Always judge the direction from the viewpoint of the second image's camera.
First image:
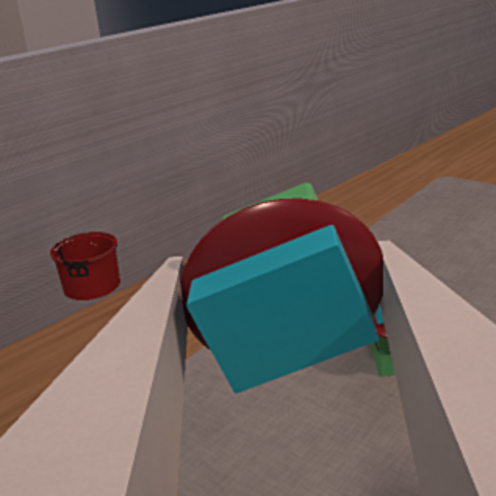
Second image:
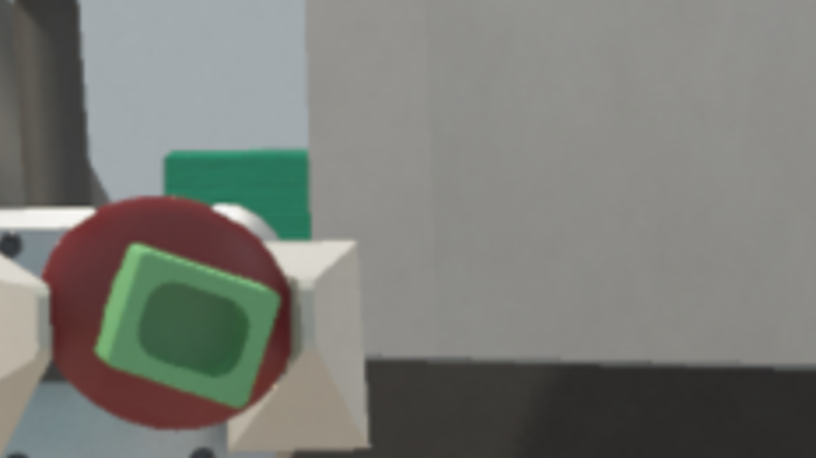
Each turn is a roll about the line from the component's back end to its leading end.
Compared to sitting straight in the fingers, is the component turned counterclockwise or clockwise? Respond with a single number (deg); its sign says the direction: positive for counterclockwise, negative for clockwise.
-19.3

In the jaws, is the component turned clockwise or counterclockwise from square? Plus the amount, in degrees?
clockwise, 19.3°
